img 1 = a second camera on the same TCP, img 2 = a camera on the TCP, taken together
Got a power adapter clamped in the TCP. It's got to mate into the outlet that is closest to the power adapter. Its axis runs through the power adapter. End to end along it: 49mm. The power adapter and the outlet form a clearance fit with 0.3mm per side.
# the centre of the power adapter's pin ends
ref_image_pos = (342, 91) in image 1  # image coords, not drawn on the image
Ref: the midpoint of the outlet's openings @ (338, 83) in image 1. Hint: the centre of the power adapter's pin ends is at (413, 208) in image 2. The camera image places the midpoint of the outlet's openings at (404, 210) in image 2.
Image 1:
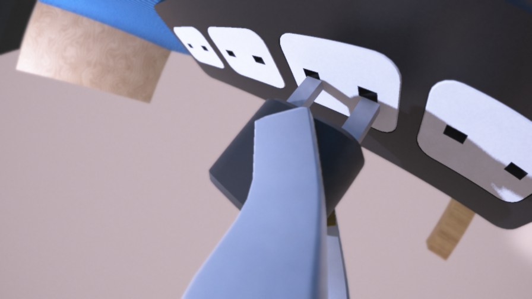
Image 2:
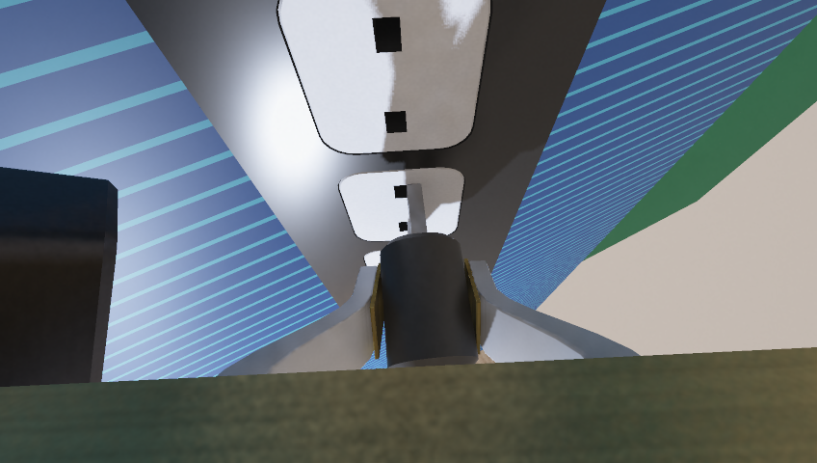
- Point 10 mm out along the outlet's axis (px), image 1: (321, 104)
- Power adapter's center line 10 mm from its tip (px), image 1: (327, 112)
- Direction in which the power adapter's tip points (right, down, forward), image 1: [0.62, -0.78, 0.12]
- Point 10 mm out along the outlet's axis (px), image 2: (406, 240)
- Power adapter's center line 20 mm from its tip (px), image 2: (420, 269)
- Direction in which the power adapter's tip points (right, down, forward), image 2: [-0.10, -0.89, 0.44]
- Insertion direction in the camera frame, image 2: [-0.07, -0.90, 0.44]
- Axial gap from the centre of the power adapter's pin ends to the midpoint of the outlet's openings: 0 mm
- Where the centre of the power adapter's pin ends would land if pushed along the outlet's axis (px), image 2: (413, 207)
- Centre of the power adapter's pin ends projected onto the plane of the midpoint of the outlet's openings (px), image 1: (343, 90)

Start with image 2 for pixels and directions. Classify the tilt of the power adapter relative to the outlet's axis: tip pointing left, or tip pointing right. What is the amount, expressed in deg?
2.1° left

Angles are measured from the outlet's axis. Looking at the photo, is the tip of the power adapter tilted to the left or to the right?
To the left.

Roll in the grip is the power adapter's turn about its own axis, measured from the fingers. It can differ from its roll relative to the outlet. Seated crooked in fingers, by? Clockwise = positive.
+2.6°

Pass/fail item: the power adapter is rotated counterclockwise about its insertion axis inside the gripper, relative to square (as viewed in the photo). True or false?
False

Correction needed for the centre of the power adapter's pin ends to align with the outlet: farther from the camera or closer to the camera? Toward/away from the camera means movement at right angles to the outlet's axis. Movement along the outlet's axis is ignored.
Farther

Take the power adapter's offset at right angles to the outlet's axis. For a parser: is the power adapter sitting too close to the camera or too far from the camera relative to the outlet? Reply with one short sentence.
It is too close to the camera.

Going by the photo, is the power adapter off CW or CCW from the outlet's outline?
It's off 1.9° CW.

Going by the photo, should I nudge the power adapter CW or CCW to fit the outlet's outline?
Nudge it 1.9° CCW.

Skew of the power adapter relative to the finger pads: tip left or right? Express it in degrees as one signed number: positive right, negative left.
-3.5

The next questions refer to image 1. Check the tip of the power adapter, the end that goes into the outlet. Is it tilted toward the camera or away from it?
Toward the camera

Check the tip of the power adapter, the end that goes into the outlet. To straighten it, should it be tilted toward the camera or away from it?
Away from it
